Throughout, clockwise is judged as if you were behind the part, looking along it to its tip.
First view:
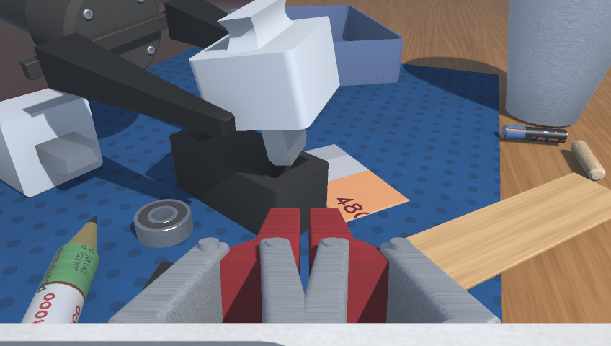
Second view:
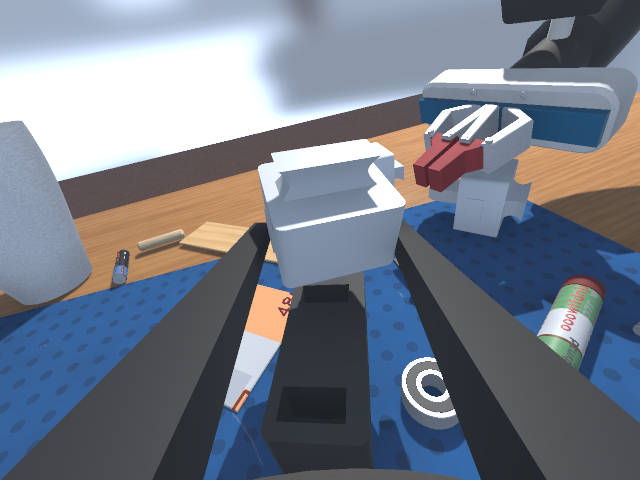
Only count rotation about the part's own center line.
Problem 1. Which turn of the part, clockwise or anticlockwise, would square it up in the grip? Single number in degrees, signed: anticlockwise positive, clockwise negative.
-16
